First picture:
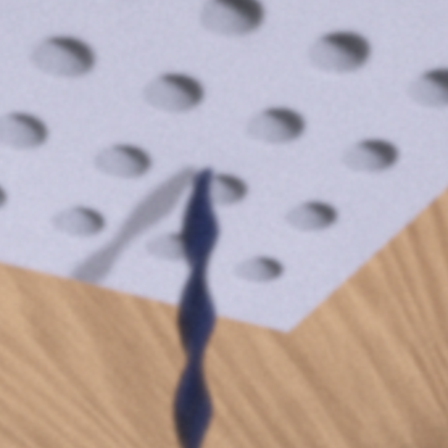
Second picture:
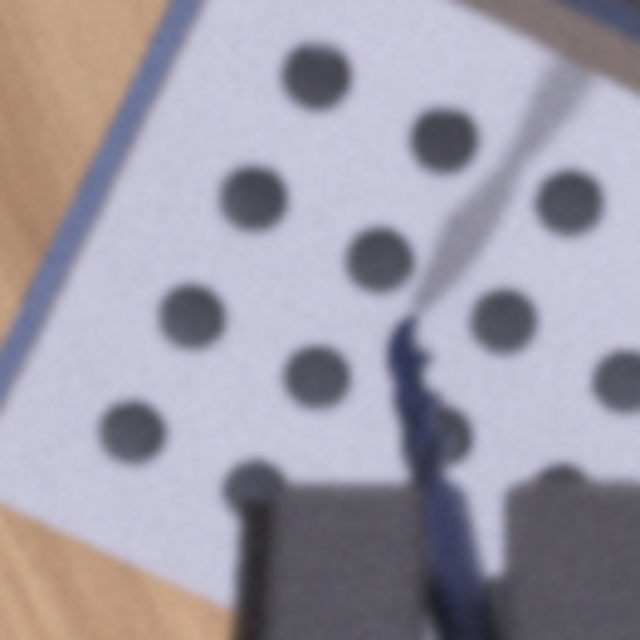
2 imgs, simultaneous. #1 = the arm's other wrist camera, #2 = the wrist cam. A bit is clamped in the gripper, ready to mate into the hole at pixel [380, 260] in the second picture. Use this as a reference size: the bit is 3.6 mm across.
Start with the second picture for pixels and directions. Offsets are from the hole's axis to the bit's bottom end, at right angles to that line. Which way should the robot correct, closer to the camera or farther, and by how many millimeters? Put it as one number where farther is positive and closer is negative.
-5.0 mm
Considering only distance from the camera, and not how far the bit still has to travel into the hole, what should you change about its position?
Move it closer to the camera
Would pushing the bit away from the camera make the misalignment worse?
Yes
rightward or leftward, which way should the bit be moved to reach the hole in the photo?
leftward
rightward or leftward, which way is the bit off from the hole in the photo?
rightward
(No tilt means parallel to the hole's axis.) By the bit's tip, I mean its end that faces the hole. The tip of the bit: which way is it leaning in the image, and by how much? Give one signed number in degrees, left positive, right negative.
4°
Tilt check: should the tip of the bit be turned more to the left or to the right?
right
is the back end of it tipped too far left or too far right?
right
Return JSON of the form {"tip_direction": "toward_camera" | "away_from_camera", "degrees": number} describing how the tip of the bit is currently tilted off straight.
{"tip_direction": "away_from_camera", "degrees": 4}
